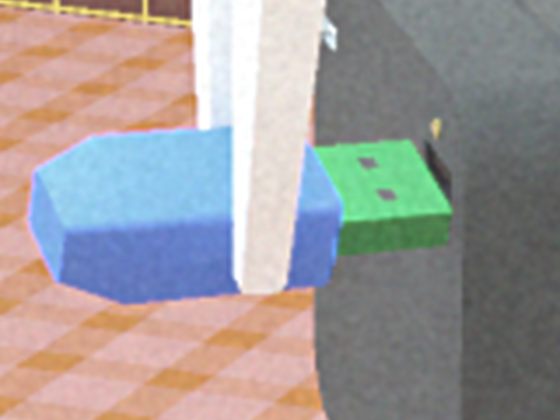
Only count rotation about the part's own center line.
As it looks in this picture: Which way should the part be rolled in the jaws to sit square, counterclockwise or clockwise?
counterclockwise

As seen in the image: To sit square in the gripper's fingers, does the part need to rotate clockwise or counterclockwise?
counterclockwise
